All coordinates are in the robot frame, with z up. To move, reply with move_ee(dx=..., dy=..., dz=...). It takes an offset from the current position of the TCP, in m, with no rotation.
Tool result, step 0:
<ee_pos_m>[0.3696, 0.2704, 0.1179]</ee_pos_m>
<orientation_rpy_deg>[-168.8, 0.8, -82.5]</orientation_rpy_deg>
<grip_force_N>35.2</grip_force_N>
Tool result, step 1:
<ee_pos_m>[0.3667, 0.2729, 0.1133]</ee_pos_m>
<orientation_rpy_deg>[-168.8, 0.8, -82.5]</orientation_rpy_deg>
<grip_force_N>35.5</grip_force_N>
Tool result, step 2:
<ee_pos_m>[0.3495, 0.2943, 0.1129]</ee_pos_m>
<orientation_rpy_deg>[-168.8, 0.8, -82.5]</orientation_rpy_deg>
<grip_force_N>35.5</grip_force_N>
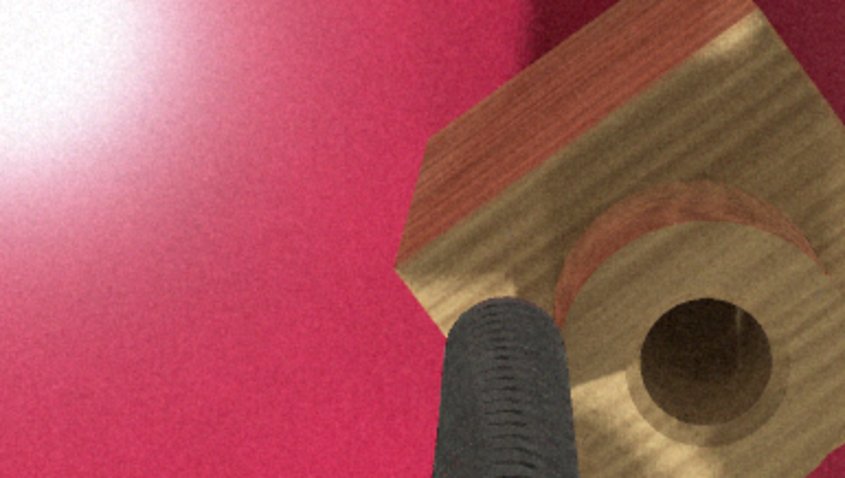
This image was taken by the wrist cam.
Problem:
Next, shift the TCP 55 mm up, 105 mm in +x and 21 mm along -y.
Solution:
move_ee(dx=0.1050, dy=-0.0210, dz=0.0550)
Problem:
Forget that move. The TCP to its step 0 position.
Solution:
move_ee(dx=0.0201, dy=-0.0239, dz=0.0050)
